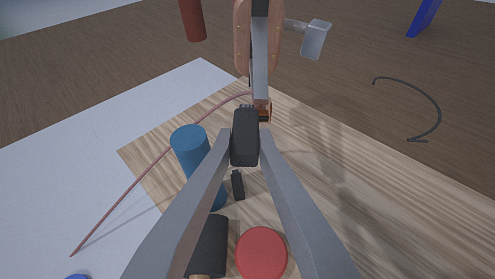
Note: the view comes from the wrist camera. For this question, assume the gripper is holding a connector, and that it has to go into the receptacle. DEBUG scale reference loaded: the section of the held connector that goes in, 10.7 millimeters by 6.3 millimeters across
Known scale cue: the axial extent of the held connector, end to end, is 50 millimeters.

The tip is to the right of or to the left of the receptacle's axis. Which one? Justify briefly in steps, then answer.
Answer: Tip at (246, 107), receptacle at (262, 118)
Gap along the axis ≈ 13.0 mm
Pushed straight in, it lands at (246, 97)
Its miss has a component of 14.6 px to the left
Scale that way ≈ 1.25 px/mm
Offset = 14.6 / 1.25 = 11.7 mm
Answer: left
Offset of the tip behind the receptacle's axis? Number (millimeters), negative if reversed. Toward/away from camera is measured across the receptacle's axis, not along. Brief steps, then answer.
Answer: Tip at (246, 107), receptacle at (262, 118)
Gap along the axis ≈ 13.0 mm
Pushed straight in, it lands at (246, 97)
Its miss has a component of 21.5 px toward the viewer
Scale that way ≈ 1.03 px/mm
Offset = 21.5 / 1.03 = 20.9 mm
Answer: -20.9
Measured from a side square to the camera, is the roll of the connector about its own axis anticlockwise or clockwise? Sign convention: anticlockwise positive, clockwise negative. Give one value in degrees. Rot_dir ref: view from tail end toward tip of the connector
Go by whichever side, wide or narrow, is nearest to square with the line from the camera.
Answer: 1
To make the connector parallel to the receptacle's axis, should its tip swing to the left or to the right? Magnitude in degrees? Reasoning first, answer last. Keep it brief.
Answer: Tip at (246, 107)
50 mm back along its center line: (244, 161)
If it were straight, that would be at (246, 160)
The difference has a component of 2.3 px to the left
At about 1.8 px/mm, that's 2.3 / 1.8 = 1.3 mm
Its tail end leans asin(1.3 / 50) = 1° that way, so its tip points to the right
Answer: left, 1°
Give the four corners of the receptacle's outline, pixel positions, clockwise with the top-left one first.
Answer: (256, 115), (269, 115), (268, 122), (255, 121)
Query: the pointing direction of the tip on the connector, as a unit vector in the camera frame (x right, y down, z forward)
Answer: [0.03, -0.70, 0.72]
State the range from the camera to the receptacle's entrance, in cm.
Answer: 17.8 cm
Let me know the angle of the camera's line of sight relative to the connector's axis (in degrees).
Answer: 36°
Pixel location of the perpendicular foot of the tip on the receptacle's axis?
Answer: (263, 129)
